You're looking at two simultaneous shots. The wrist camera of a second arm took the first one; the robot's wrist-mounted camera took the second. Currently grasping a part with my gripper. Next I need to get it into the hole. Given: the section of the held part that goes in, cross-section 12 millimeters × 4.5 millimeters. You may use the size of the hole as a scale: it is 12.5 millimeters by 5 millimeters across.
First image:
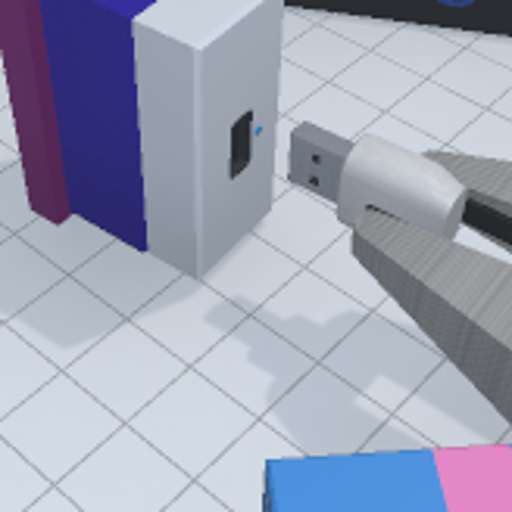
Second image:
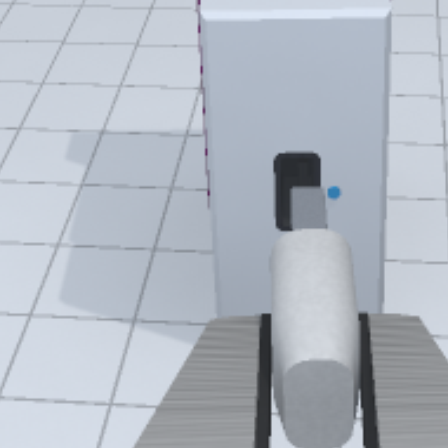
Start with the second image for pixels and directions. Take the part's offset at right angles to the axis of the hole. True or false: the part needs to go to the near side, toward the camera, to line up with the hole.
False

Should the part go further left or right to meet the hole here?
left

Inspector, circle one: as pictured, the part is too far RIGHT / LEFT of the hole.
Right
